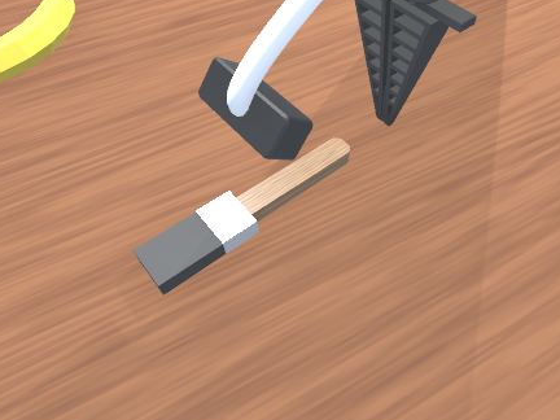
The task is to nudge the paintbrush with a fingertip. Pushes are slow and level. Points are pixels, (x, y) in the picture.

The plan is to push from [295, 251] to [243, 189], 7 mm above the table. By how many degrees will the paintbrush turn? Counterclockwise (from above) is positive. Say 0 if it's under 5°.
24
